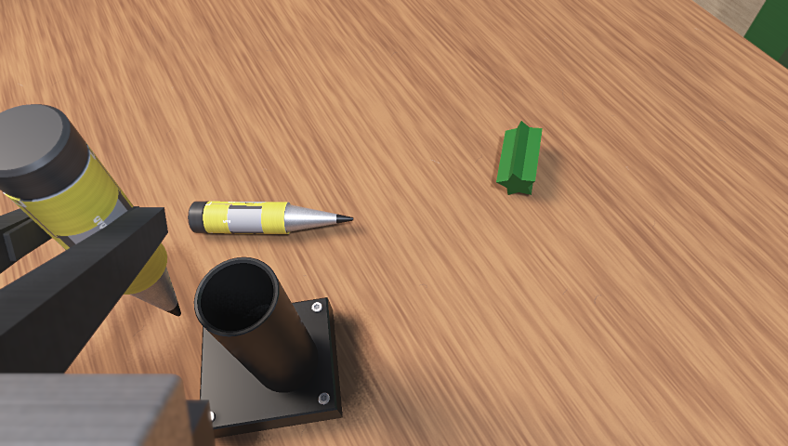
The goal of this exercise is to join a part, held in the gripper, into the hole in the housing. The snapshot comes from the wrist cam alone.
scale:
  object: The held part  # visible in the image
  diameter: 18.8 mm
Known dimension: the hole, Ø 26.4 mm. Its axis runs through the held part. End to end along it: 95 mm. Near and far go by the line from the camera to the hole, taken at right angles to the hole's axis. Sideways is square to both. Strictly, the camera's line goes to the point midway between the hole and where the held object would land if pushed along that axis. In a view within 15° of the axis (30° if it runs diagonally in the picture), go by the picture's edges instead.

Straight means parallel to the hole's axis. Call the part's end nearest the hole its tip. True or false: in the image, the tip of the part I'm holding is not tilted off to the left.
False
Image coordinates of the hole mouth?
(236, 294)
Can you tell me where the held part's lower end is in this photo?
(178, 313)
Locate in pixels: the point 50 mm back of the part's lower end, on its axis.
(116, 244)
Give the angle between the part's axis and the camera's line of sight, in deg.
30°
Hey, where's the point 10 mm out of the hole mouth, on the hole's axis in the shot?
(227, 283)
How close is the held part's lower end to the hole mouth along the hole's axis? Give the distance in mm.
3 mm
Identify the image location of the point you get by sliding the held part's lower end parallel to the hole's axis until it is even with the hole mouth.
(182, 317)
